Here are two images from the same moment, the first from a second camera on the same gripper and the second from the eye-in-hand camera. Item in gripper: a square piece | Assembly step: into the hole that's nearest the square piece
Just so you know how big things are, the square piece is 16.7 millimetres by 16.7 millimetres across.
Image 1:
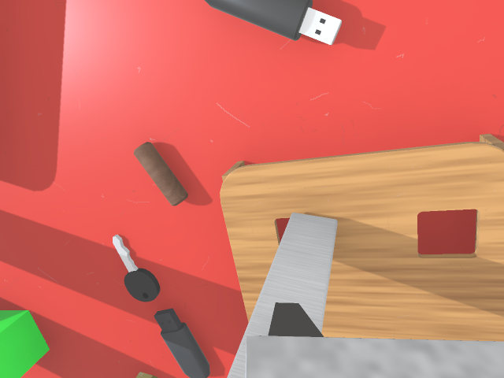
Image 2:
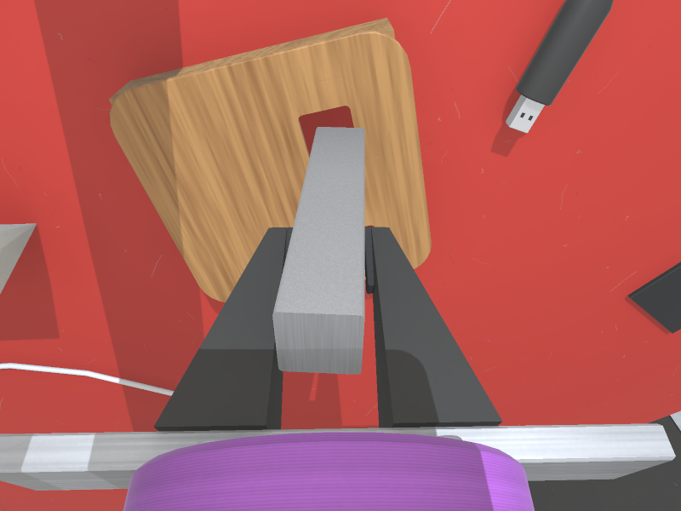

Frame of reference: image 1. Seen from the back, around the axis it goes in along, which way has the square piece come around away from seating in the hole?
Clockwise

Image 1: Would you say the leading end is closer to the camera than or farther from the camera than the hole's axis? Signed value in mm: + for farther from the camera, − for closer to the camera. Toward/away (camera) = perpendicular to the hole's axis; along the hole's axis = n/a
-4.4

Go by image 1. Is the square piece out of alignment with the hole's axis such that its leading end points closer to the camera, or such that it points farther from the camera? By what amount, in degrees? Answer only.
closer, 4°

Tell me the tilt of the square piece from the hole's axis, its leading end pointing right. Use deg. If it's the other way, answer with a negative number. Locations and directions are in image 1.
0

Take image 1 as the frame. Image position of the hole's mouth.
[300, 238]

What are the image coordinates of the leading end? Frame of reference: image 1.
[312, 235]

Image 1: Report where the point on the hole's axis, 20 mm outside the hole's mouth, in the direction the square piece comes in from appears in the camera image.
[291, 268]

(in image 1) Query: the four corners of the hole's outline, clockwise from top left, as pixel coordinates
[273, 218], [321, 216], [327, 258], [281, 259]

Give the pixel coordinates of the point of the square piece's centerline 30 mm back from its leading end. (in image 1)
[298, 289]

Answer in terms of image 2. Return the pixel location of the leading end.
[340, 150]

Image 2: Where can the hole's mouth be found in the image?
[329, 135]

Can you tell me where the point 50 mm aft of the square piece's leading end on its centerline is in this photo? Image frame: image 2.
[331, 229]

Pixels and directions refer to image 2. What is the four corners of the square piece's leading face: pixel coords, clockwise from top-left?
[316, 126], [365, 128], [362, 172], [317, 171]

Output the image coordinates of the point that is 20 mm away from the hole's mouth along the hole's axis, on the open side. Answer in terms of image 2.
[329, 161]

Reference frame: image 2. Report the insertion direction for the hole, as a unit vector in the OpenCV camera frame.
[-0.03, -0.61, 0.79]

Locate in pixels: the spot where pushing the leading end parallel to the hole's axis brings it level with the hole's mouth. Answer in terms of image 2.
[340, 147]

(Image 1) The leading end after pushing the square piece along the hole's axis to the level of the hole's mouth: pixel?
[312, 231]
